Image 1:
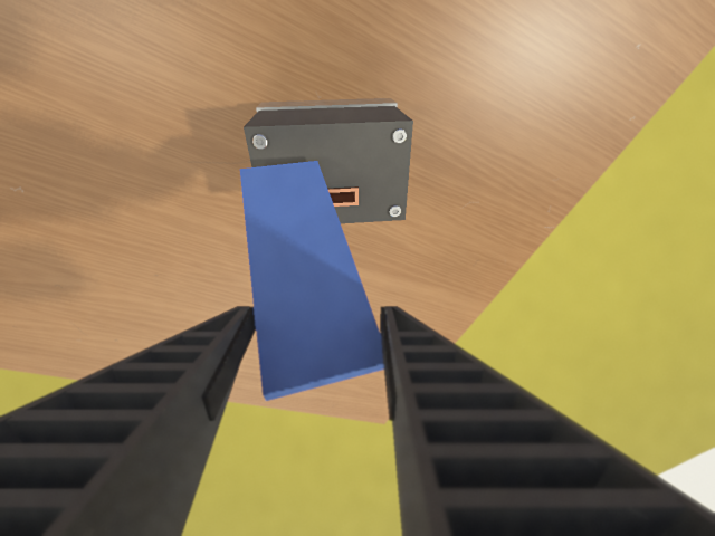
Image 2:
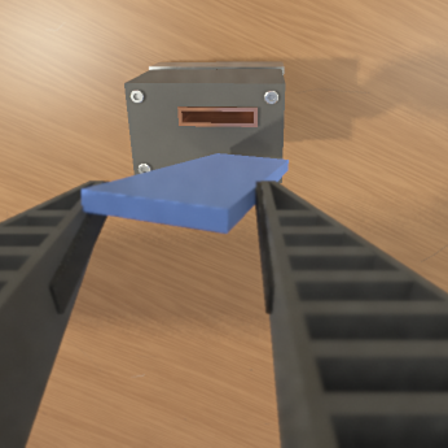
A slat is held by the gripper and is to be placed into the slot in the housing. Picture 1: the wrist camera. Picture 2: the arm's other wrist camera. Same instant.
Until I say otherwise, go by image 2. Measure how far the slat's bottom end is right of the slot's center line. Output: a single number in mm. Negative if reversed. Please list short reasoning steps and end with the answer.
Tip at (252,161), slot at (217,117)
Gap along the axis ≈ 7.8 mm
Pushed straight in, it lands at (252,154)
Its miss has a component of 43.2 px right
Scale that way ≈ 2.35 px/mm
Offset = 43.2 / 2.35 = 18.4 mm
Answer: 18.4

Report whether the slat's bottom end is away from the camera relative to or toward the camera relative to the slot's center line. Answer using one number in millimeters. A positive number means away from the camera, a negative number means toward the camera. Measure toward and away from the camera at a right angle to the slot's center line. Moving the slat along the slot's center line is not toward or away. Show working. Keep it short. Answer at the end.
Image 2: tip at (252,161), slot at (217,117)
Image 1: tip at (280,169), slot at (321,198)
Let g be the gap along the axis, d the offset away from image 2's camera, and s the offset to the right in image 2
s ≈ 18.4 mm
In image 2 it looks 10.6 mm out along the axis: 0.3 g + 0.93 d - 0.19 s = 10.6
In image 1 it looks -11.1 mm out along the axis: 0.39 g - 0.91 d - 0.15 s = -11.1
Solving: g = 8.0 mm, d = 12.6 mm
Answer: 12.6

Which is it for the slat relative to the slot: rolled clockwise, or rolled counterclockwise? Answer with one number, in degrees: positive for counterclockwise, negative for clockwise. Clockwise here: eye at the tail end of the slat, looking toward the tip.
-1

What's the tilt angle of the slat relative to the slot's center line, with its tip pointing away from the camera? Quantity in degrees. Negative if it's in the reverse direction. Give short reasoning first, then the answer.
Tip at (252,161)
50 mm back along its center line: (212,180)
If it were straight, that would be at (245,231)
The difference has a component of 36.2 px toward the camera
At about 3.15 px/mm, that's 36.2 / 3.15 = 11.5 mm
Its tail end leans asin(11.5 / 50) = 13° that way, so its tip points away from the camera
Answer: 13

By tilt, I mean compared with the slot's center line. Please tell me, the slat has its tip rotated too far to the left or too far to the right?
Too far to the right.

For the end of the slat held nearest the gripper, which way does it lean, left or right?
left

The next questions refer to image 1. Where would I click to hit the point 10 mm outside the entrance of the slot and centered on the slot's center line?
(321,208)

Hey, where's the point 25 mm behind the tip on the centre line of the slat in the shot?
(289,210)

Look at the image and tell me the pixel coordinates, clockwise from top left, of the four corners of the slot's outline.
(286,195), (355,191), (355,202), (287,205)

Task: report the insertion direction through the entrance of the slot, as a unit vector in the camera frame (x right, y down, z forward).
[-0.10, -0.58, 0.81]

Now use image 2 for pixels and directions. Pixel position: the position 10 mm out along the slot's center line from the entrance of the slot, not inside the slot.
(214,124)

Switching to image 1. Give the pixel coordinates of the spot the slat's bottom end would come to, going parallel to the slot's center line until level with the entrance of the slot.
(282,163)

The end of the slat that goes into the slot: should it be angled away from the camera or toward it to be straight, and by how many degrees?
Away from the camera, 14°
